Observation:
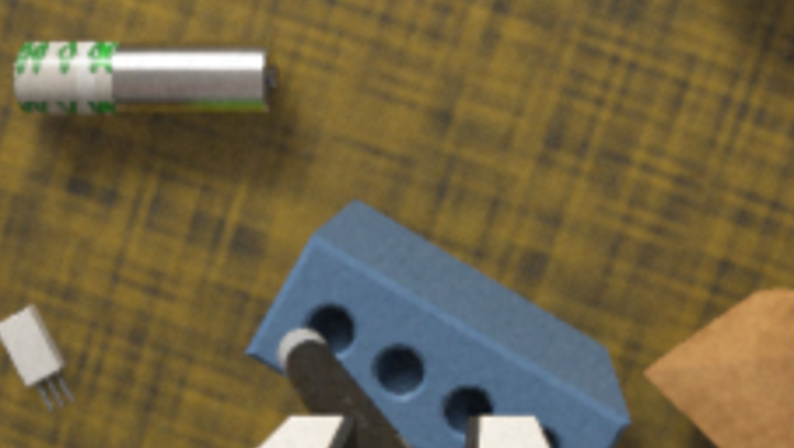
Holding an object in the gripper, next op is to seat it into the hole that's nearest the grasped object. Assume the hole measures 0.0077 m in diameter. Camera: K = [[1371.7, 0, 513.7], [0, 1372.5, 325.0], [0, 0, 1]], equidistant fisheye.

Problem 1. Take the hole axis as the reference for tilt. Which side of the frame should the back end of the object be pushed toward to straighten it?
Left
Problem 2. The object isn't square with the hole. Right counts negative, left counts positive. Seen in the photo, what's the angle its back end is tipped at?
-16°
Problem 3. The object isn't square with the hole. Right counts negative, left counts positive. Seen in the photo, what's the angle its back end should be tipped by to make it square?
16°
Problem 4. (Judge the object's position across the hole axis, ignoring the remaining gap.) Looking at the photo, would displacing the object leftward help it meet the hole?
No
